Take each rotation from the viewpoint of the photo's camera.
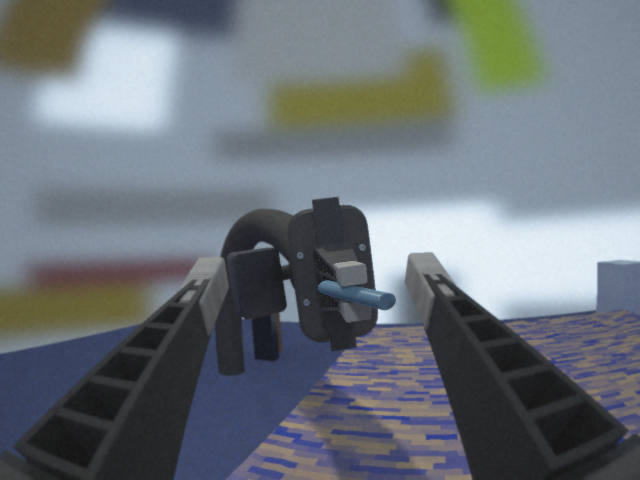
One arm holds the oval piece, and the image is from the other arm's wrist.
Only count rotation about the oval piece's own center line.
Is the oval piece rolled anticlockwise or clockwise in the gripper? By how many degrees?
5.0° clockwise
